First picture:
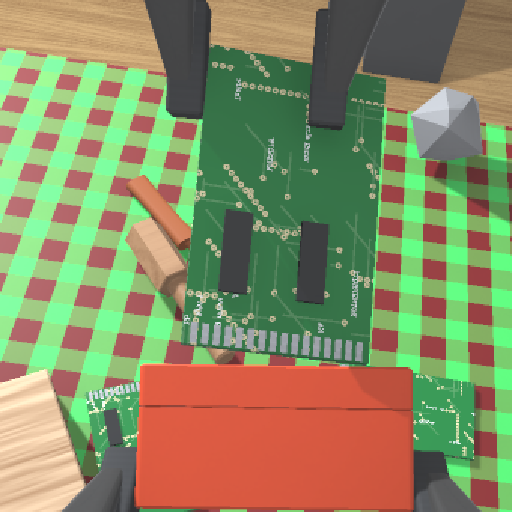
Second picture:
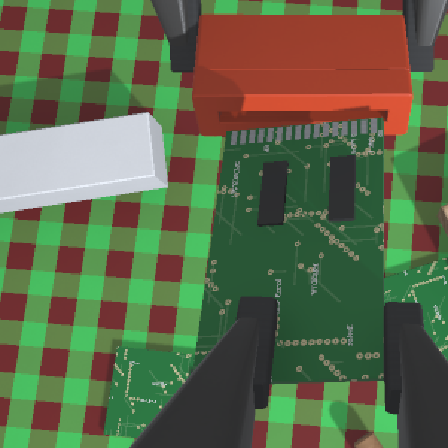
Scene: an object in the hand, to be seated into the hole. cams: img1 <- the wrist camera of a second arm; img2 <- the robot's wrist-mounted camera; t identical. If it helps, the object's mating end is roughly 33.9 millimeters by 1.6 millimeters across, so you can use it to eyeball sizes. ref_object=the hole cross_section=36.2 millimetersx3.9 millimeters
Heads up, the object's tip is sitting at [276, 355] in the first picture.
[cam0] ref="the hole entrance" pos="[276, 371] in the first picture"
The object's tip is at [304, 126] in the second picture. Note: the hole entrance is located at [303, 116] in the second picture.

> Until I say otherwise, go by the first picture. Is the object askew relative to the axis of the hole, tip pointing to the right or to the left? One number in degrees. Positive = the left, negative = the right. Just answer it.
4

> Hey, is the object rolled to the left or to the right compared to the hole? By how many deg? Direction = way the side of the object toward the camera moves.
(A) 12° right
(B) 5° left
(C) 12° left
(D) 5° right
A

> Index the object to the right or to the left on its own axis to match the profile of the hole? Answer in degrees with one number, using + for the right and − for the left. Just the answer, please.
-12

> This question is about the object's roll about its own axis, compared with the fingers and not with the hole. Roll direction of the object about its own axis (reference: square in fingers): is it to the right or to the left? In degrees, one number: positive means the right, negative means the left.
12

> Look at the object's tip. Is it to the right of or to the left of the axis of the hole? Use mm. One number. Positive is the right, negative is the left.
0

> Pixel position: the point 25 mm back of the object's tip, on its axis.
[287, 220]

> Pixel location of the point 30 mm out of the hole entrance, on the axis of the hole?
[279, 209]

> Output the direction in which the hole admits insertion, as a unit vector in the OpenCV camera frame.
[-0.01, 0.99, -0.15]

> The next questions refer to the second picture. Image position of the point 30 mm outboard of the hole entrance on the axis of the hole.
[304, 238]

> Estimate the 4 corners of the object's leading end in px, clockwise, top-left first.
[226, 130], [382, 116], [383, 121], [228, 135]

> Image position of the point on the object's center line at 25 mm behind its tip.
[297, 227]

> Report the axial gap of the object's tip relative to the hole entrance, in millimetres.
3

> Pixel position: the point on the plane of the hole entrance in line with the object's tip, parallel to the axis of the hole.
[304, 115]

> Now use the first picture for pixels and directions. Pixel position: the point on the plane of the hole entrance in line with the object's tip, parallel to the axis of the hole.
[276, 371]
